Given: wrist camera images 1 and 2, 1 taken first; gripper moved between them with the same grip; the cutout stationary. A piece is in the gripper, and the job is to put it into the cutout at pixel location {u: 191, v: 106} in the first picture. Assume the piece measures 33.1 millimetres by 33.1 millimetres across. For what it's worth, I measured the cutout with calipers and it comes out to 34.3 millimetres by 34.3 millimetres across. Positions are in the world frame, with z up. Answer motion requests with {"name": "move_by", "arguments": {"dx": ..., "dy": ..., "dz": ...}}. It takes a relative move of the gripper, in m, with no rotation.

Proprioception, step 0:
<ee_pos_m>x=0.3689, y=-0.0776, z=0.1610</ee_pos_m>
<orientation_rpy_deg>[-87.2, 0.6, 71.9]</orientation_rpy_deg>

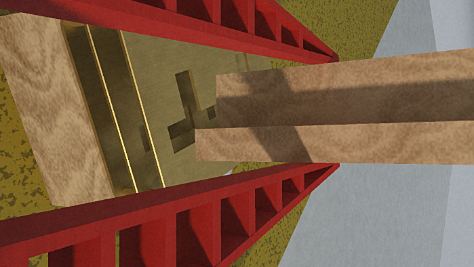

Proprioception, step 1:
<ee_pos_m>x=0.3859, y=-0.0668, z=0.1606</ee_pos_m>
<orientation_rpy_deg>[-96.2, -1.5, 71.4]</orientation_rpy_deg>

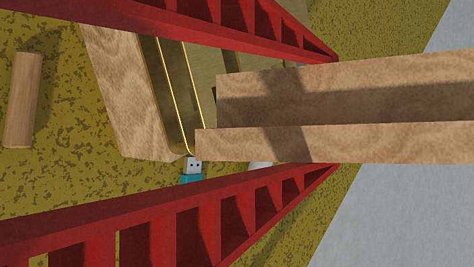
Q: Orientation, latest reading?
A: [-96.2, -1.5, 71.4]
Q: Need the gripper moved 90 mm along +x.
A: {"name": "move_by", "arguments": {"dx": 0.0900, "dy": 0.0000, "dz": 0.0000}}
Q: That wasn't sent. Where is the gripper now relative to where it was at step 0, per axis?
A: x=0.0170, y=0.0108, z=-0.0004
